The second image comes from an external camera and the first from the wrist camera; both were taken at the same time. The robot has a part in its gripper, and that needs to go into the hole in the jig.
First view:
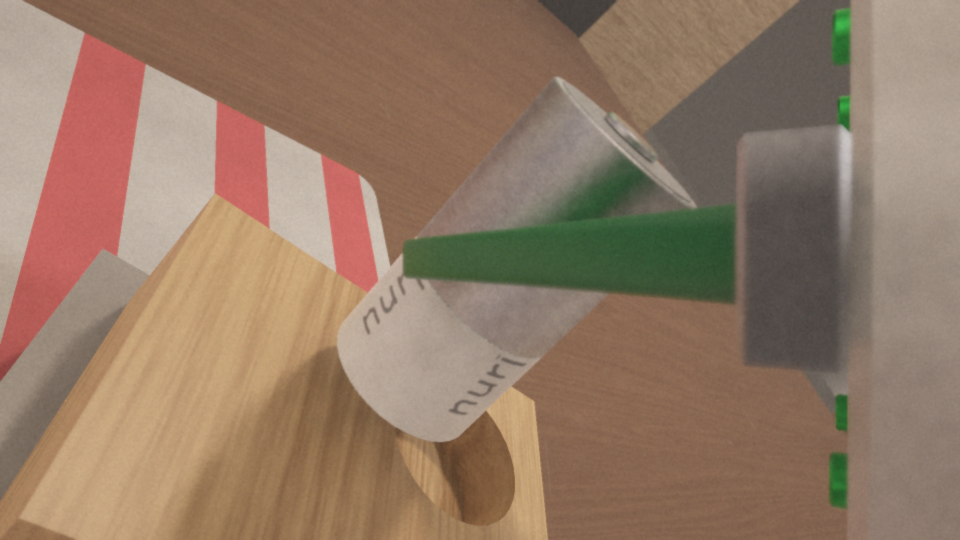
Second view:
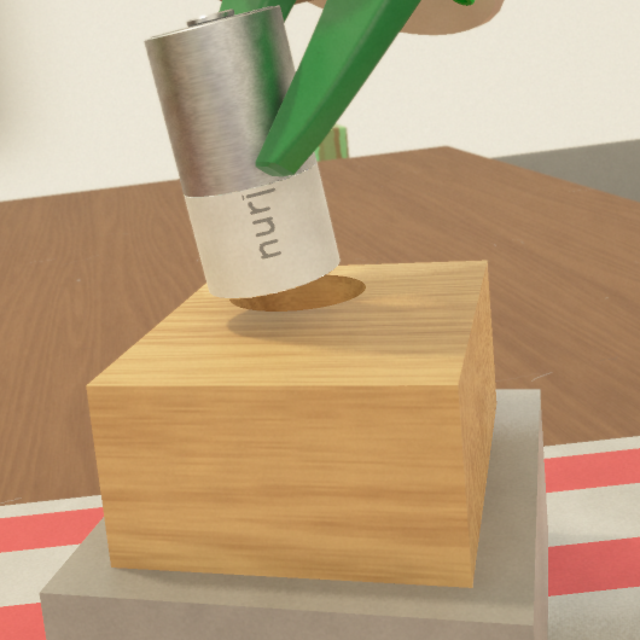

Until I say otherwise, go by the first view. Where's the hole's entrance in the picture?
(458, 446)
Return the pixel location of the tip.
(404, 374)
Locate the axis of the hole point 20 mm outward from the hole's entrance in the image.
(538, 389)
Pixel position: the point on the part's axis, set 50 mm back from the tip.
(627, 140)
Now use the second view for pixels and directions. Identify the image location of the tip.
(274, 276)
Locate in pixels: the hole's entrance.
(297, 292)
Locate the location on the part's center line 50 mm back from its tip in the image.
(211, 21)
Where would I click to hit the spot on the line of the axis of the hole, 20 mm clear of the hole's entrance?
(288, 199)
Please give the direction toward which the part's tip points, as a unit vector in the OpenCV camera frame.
[0.24, 0.95, 0.18]
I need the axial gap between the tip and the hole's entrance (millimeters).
8 mm
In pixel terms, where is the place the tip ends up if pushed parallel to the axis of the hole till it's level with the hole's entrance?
(278, 318)
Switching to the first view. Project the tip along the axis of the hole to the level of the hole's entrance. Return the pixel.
(372, 400)
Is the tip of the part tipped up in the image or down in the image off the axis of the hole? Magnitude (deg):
Down, 7°
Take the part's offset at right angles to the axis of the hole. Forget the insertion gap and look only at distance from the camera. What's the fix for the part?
Move it away from the camera.
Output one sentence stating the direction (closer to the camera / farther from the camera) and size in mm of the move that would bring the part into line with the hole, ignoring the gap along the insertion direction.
Move it 12 mm farther from the camera.
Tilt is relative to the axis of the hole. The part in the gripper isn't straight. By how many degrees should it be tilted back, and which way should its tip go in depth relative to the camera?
4°, tip away from the camera
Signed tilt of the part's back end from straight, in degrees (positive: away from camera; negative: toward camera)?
+4°
